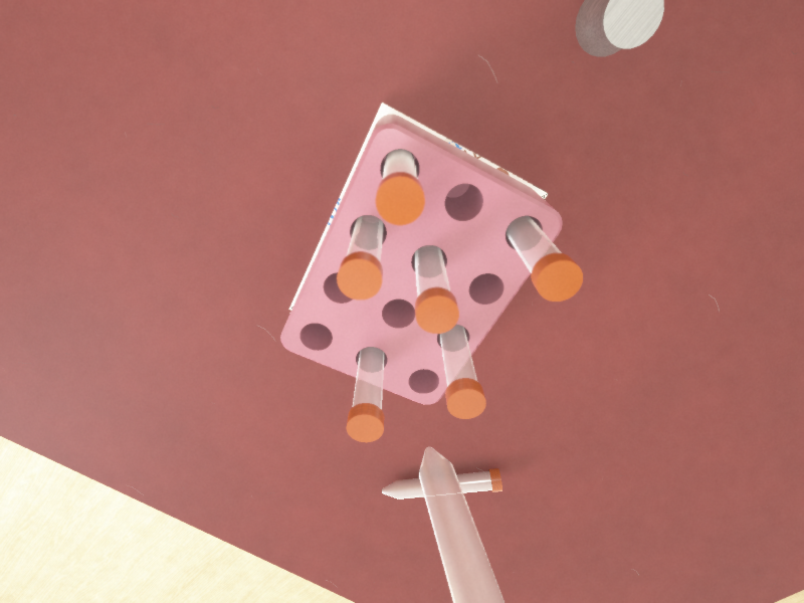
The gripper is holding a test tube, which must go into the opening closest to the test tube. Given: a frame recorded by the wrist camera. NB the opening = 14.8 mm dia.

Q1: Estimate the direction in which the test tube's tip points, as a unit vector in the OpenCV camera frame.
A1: [-0.15, -0.38, 0.91]
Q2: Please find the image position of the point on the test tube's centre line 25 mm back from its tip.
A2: (447, 507)
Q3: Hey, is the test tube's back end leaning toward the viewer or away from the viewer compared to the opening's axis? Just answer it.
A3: Toward
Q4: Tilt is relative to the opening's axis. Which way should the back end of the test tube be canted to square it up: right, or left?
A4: It should be canted left.
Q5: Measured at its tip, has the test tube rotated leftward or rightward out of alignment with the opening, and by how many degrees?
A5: Leftward, 9.9°
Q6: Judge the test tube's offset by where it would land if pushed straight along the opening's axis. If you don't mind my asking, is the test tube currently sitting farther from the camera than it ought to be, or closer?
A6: closer
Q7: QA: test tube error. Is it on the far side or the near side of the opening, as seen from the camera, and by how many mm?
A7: Near side, 13.6 mm
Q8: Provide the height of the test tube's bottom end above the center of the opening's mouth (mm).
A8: 55.0
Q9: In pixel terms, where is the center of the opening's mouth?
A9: (423, 381)
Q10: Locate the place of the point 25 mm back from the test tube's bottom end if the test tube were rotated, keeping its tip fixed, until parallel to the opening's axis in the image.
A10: (434, 513)
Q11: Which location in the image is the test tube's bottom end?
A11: (429, 450)
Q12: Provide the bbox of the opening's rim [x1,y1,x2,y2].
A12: [408, 369, 439, 393]
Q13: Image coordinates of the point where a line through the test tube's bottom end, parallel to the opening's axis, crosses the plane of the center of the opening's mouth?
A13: (421, 358)
